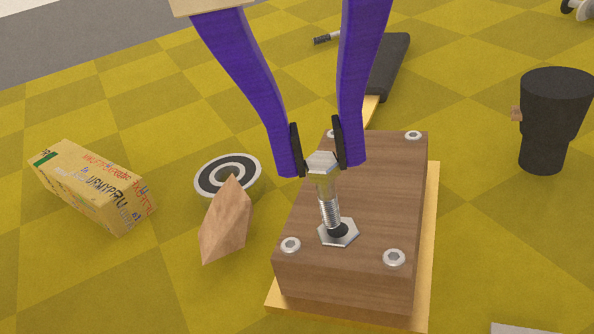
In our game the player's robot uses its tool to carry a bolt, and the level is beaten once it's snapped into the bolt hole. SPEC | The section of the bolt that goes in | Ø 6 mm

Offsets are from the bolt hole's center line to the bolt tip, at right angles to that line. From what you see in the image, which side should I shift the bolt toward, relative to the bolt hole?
The right
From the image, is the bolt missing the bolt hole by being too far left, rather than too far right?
Yes
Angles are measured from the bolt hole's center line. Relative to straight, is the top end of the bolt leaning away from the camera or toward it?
It leans 5.3 degrees toward the camera.
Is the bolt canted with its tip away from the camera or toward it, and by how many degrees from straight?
Tip away from the camera, 5.3°
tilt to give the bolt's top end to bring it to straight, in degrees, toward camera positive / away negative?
-5.3°
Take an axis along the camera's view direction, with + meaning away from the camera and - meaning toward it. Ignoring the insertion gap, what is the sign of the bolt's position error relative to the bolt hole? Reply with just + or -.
+
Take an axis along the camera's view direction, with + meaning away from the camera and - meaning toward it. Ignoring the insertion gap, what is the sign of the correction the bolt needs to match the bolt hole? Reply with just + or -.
-
